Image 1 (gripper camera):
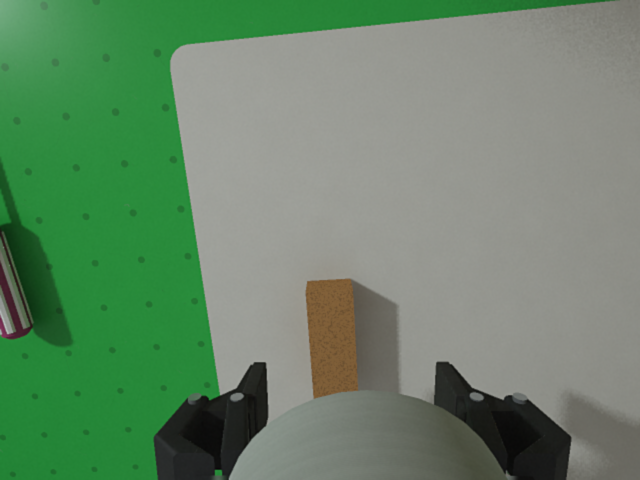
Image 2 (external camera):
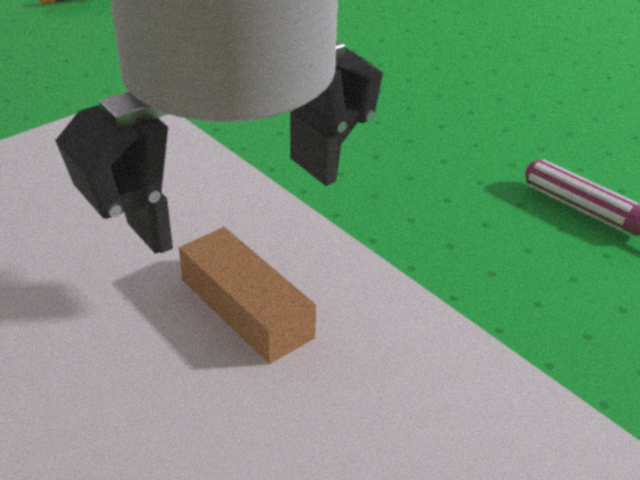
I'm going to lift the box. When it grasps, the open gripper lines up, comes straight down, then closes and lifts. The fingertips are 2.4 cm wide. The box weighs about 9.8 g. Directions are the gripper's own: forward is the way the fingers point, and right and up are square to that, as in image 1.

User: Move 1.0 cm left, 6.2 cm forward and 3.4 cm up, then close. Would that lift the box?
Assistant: Yes.

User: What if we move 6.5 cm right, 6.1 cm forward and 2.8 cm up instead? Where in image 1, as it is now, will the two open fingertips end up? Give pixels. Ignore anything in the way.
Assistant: (394, 283) and (520, 282)

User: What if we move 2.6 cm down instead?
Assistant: (269, 441) and (431, 441)
